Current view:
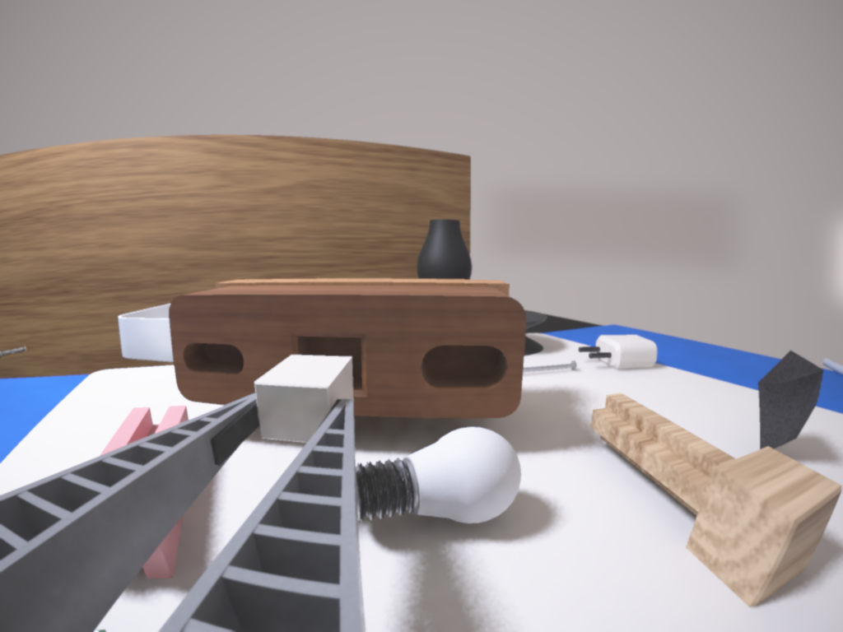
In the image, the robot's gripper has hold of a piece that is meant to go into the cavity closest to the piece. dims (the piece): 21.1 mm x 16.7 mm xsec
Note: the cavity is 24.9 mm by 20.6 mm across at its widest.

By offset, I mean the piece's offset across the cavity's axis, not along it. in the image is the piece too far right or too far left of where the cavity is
too far right
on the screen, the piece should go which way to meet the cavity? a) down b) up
b
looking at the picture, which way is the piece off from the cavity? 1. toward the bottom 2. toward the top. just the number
1
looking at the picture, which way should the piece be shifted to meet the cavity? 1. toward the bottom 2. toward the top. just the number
2
